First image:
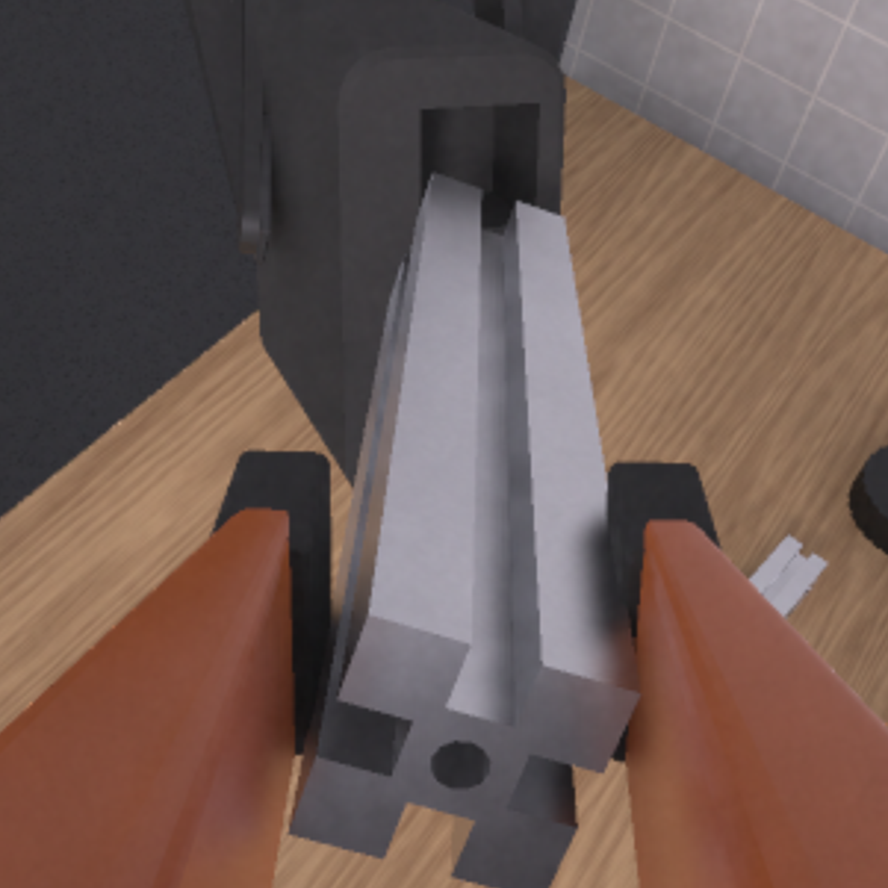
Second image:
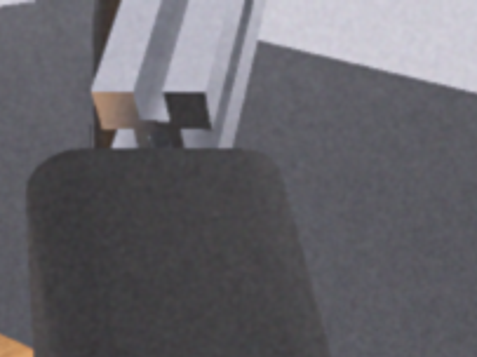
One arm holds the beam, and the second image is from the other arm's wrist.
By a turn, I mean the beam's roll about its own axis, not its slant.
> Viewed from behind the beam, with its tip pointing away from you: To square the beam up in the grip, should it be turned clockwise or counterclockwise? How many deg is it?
counterclockwise, 17°

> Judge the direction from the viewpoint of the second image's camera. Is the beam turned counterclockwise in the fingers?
yes
